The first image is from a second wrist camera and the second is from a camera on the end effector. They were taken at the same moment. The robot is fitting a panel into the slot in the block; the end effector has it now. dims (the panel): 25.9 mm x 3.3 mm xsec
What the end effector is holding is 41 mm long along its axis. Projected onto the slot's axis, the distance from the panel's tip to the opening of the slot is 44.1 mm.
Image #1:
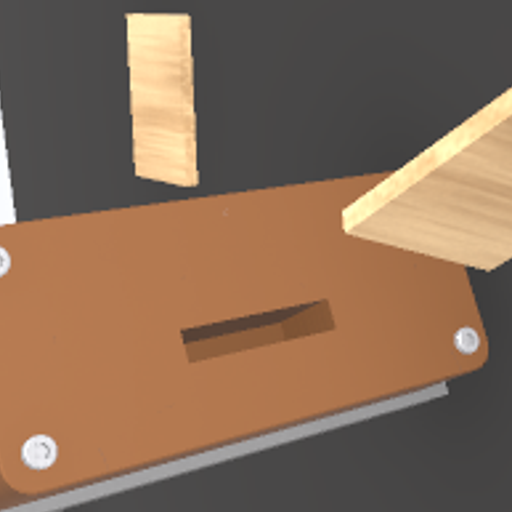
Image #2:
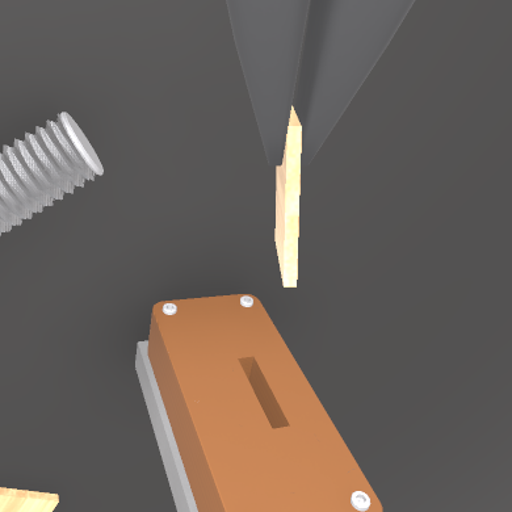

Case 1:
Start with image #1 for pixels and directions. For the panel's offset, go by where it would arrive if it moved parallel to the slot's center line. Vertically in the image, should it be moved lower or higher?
Lower

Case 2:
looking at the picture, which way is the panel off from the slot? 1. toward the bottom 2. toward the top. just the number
2

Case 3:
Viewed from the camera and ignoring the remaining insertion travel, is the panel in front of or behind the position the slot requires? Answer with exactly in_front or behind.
behind

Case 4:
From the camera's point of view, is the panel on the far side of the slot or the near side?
The far side

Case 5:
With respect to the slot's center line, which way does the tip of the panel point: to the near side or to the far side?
Near side

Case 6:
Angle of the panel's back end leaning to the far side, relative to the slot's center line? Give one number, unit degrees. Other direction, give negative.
+9

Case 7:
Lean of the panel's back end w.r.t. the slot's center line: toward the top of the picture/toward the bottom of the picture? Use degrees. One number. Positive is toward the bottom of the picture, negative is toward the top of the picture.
-5

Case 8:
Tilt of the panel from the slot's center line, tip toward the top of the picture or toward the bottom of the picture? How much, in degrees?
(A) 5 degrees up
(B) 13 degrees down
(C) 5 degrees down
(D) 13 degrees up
C

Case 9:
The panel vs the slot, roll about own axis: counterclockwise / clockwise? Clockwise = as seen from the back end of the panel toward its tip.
Clockwise

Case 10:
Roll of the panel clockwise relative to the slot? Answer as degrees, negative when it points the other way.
+19
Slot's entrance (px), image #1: [261, 329]
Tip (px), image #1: [418, 243]
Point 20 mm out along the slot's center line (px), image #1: [324, 297]
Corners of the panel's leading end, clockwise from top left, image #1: [341, 211], [485, 251], [488, 271], [343, 233]
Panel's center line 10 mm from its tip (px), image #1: [465, 211]
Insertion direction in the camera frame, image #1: [-0.61, 0.32, 0.73]
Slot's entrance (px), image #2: [262, 390]
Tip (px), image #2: [285, 262]
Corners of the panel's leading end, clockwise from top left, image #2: [275, 241], [286, 240], [296, 287], [283, 287]
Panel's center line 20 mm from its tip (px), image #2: [286, 192]
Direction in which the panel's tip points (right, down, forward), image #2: [0.00, 0.94, 0.34]
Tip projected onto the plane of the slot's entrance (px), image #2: [257, 388]
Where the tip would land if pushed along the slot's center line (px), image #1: [265, 321]
